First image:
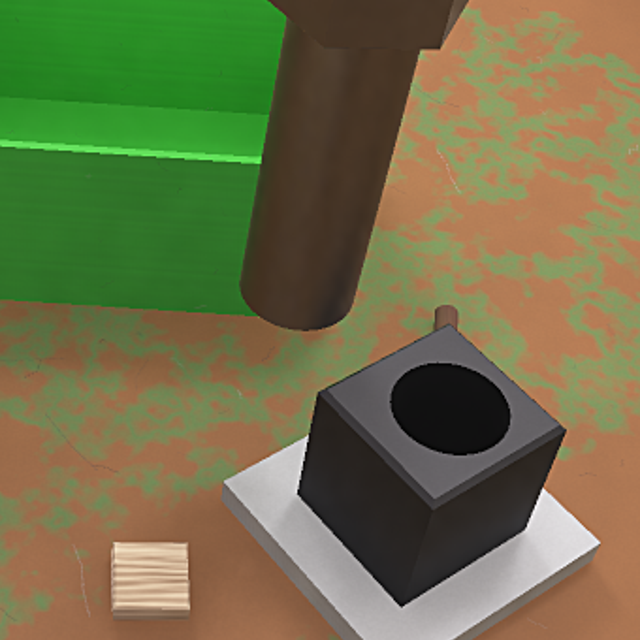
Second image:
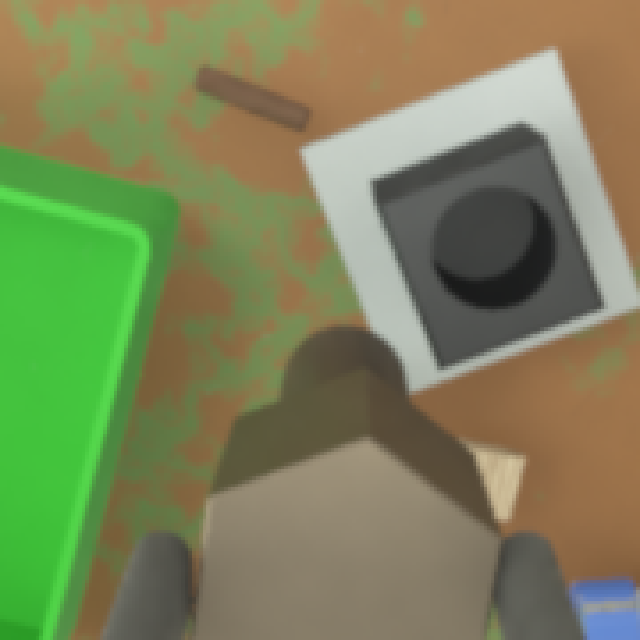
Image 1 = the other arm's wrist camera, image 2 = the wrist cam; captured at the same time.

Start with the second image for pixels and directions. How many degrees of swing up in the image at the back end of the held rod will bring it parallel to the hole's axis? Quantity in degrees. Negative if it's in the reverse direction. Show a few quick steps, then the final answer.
Tip at [344, 384]
50 mm back along its center line: [344, 443]
If it were straight, that would be at [344, 453]
The difference has a component of 9.8 px up in the image
At about 5.07 px/mm, that's 9.8 / 5.07 = 1.9 mm
Its back end leans asin(1.9 / 50) = 2° that way, so its tip points down in the image
So: -2
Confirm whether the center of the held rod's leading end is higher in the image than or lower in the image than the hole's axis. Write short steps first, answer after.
Tip at [344, 384], hole at [494, 248]
Gap along the axis ≈ 9.6 mm
Pushed straight in, it lands at [344, 373]
Its miss has a component of 124.7 px down in the image
Scale that way ≈ 4.28 px/mm
Offset = 124.7 / 4.28 = 29.1 mm
So: lower
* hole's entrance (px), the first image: [450, 407]
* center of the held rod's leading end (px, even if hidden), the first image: [295, 294]
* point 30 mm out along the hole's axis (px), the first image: [477, 320]
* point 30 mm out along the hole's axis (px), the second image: [509, 272]
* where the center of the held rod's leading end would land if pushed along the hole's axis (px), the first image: [290, 322]
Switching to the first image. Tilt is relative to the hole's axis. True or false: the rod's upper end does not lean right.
false
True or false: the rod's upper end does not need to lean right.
true
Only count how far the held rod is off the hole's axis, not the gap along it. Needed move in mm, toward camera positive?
15.5 mm
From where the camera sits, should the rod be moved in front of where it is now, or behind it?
in front
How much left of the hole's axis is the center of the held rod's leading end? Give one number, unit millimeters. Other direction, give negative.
41.8
